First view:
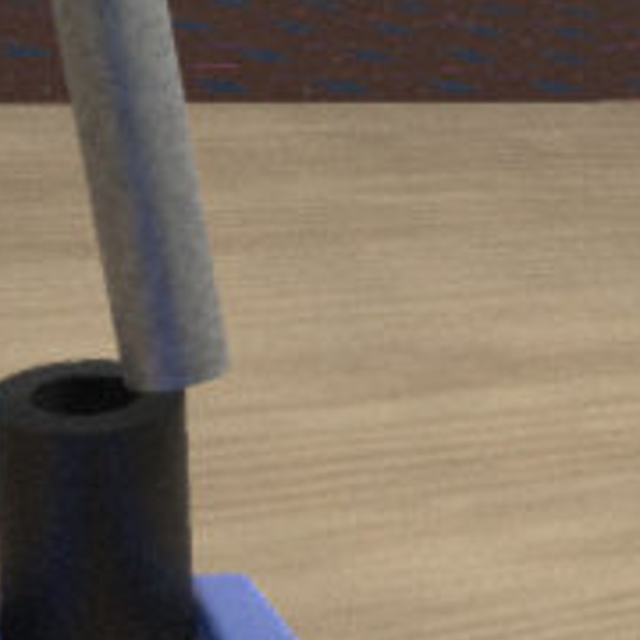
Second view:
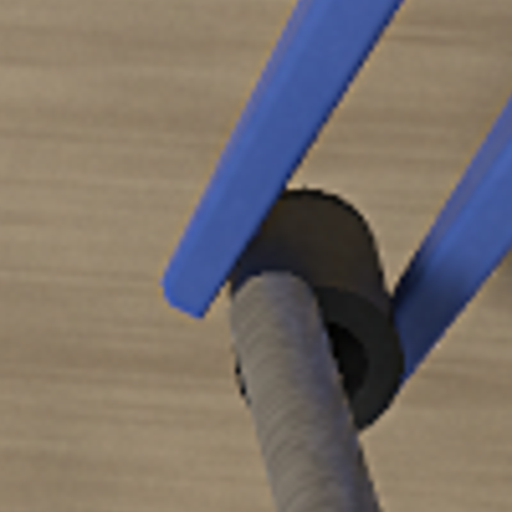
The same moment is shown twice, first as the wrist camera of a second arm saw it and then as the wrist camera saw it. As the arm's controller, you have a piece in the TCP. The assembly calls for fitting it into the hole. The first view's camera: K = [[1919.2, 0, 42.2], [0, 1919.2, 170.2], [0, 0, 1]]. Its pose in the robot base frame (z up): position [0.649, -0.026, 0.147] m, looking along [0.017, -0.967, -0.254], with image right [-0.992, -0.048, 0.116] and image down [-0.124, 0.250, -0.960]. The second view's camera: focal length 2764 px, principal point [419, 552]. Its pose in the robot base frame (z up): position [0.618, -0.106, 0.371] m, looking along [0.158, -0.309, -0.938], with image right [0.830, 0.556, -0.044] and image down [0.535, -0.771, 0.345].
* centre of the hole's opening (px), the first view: [85, 394]
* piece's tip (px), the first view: [177, 372]
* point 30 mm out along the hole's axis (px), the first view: [68, 70]
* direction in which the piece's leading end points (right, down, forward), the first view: [0.19, 0.97, 0.18]
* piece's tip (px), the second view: [272, 313]
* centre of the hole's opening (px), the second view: [320, 366]
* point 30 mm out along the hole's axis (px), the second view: [340, 478]
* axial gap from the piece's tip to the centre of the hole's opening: 3.0 mm
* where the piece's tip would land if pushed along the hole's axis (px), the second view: [271, 303]
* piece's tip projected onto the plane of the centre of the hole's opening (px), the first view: [178, 404]
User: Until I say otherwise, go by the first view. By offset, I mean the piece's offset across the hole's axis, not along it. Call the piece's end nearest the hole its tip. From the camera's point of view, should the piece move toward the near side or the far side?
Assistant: Toward the far side.
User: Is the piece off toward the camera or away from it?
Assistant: toward
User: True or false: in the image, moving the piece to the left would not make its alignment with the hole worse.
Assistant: True
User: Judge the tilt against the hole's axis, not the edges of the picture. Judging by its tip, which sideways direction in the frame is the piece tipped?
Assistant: Right
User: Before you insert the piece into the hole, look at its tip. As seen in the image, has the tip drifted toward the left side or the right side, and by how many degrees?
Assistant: The right side, 8 degrees
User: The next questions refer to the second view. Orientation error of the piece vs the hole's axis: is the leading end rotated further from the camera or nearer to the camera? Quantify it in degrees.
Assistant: nearer, 8 degrees
